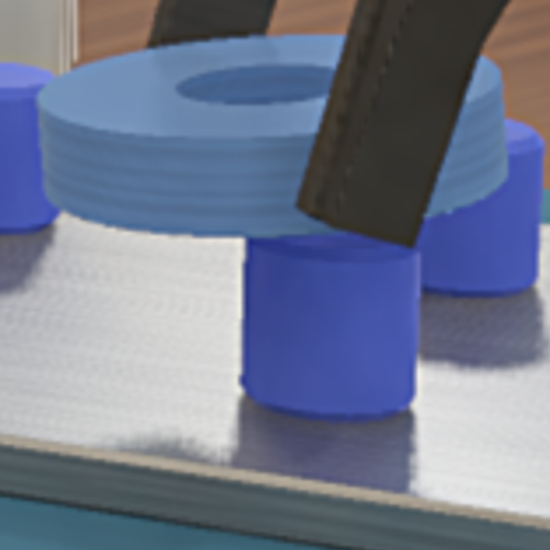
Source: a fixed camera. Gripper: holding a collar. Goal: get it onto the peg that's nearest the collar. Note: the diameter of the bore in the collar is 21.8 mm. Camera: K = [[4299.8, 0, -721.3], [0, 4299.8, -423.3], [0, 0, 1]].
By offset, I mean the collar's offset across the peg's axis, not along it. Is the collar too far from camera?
No

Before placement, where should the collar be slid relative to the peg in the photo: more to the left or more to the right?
It should be slid more to the right.

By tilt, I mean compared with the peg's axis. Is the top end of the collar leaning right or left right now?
Left
